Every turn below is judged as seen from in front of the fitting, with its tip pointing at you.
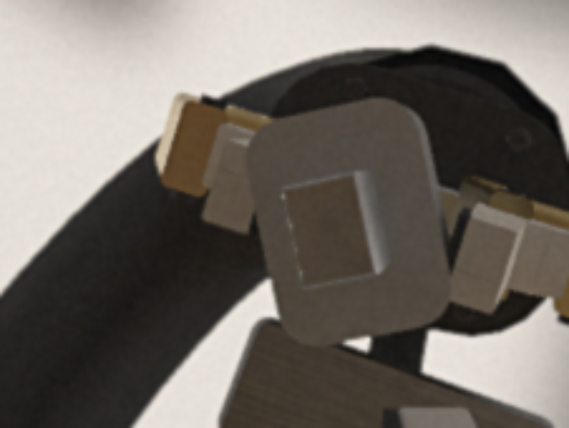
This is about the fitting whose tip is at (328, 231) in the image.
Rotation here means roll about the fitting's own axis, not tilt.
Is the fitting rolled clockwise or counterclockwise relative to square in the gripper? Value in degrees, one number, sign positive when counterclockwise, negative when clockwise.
30
